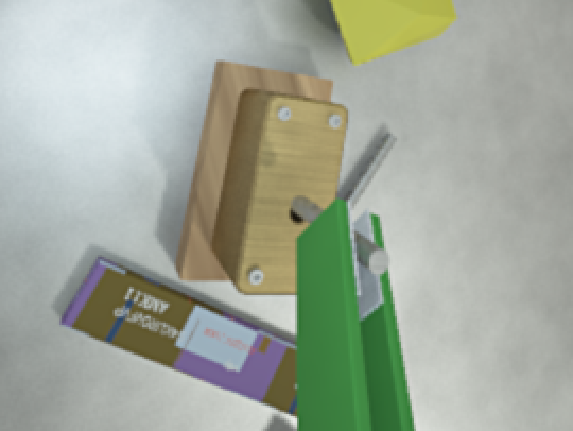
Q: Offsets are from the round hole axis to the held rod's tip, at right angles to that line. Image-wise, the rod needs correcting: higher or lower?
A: Lower

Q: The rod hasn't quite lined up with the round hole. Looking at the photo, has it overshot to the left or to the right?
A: It has overshot to the left.
